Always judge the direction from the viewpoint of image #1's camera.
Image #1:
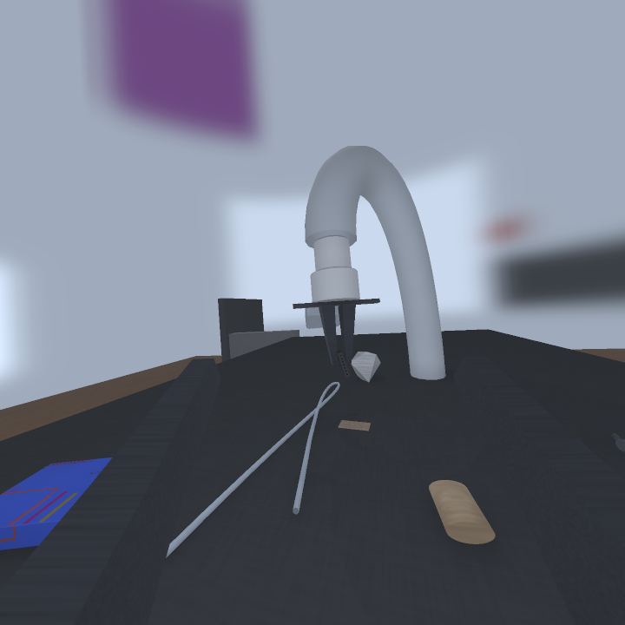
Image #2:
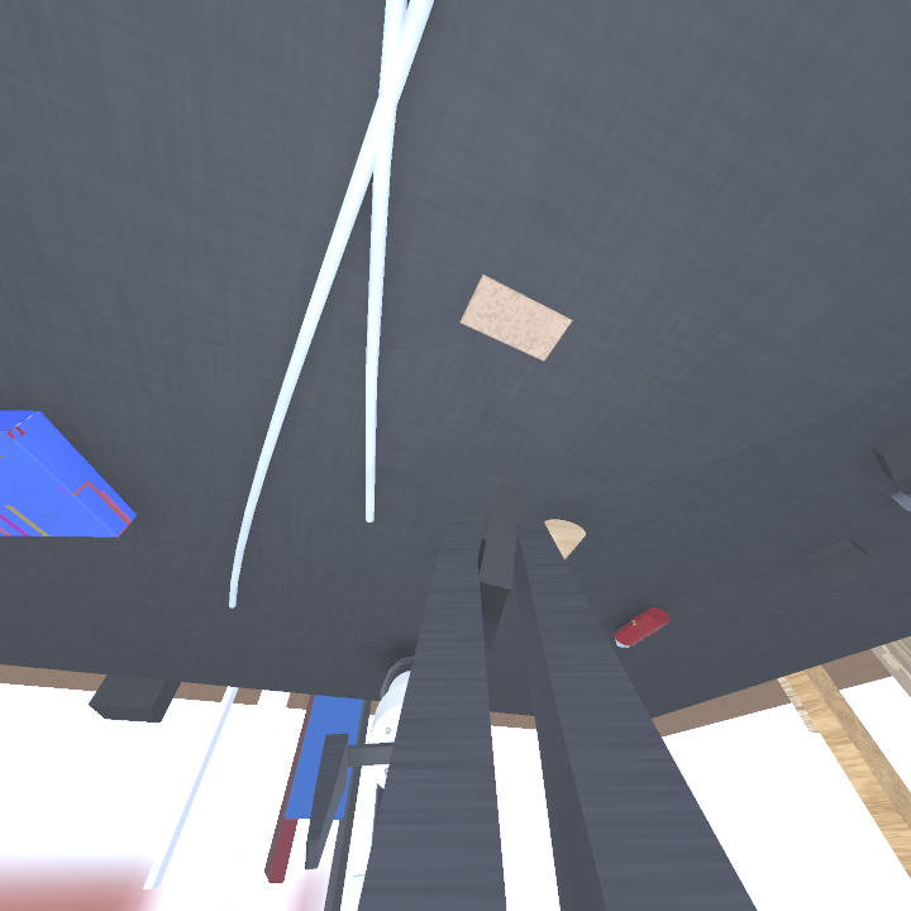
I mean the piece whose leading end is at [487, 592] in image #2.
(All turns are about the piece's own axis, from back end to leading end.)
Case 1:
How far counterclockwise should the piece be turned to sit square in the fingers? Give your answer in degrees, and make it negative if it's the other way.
-14
